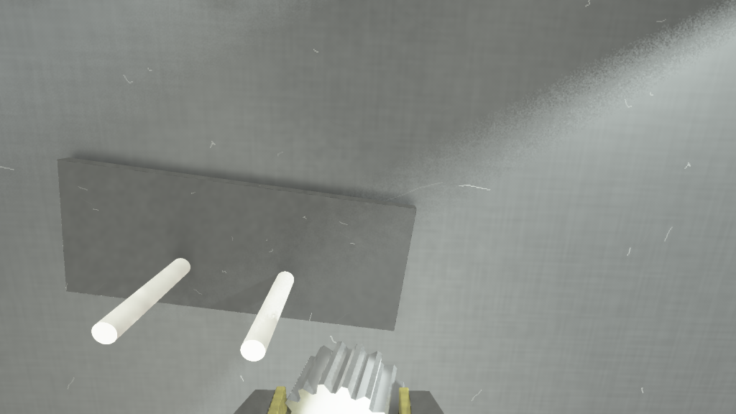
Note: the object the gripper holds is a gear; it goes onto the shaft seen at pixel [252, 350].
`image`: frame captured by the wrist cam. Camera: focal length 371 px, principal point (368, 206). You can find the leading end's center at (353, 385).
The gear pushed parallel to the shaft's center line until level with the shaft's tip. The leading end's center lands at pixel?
(355, 336)
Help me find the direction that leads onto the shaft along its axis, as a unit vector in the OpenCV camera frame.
[-0.01, -0.26, 0.97]
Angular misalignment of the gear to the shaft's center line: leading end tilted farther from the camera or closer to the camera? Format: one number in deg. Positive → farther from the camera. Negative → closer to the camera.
-6
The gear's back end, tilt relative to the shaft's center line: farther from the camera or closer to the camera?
farther
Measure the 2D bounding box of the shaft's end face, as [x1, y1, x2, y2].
[240, 339, 265, 361]
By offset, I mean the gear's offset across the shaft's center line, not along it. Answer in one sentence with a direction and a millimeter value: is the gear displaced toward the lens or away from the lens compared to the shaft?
It is displaced 12.0 mm toward the lens.
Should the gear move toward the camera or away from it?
away
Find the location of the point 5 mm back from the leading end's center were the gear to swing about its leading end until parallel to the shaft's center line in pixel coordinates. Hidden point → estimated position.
(352, 402)
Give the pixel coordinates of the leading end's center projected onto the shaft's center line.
(229, 403)
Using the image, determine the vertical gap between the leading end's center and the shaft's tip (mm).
19.8 mm
